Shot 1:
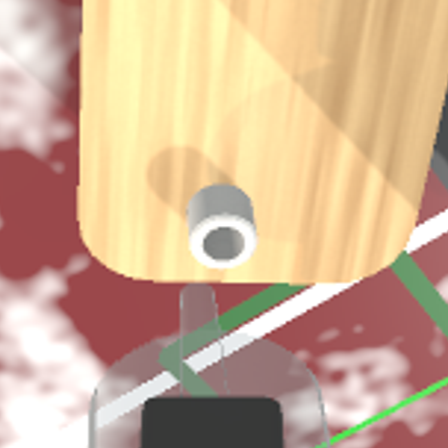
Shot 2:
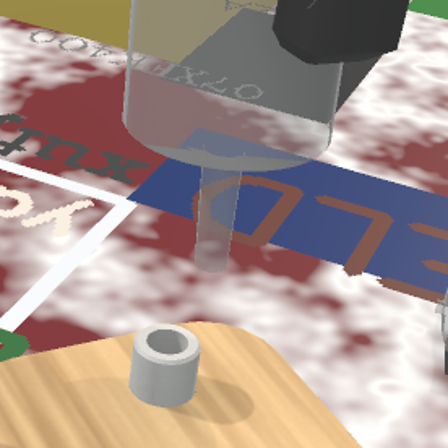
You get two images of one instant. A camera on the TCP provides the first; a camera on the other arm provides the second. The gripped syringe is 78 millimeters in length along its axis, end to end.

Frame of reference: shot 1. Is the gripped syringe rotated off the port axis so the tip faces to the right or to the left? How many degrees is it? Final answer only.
Right, 1°

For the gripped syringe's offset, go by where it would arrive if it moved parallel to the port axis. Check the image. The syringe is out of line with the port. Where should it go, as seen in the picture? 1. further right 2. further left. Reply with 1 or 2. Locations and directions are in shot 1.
1

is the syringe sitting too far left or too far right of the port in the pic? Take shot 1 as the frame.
too far left

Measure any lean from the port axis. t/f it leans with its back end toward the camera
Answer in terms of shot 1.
false

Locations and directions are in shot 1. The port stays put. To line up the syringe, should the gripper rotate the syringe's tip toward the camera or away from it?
Rotate the tip 2° away from the camera.

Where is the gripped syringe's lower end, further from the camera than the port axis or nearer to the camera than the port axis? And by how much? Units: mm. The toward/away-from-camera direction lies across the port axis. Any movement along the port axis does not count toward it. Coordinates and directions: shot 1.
Nearer, 2 mm
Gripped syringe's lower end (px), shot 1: (197, 294)
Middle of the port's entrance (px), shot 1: (223, 244)
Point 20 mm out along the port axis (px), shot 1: (238, 354)
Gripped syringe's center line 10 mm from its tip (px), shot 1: (201, 356)
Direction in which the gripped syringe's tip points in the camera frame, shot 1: [-0.05, -0.64, 0.77]
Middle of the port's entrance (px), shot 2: (167, 341)
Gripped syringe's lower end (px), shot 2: (210, 264)
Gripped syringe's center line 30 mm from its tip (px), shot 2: (238, 29)
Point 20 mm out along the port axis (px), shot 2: (184, 201)
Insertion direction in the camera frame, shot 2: [-0.10, 0.88, 0.47]
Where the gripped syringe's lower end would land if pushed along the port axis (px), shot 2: (200, 340)
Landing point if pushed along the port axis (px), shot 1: (191, 235)

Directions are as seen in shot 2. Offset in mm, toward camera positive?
-1 mm

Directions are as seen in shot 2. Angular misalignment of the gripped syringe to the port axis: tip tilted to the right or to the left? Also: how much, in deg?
Right, 1°

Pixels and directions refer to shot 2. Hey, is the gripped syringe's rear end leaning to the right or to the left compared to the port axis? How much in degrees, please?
Left, 1°
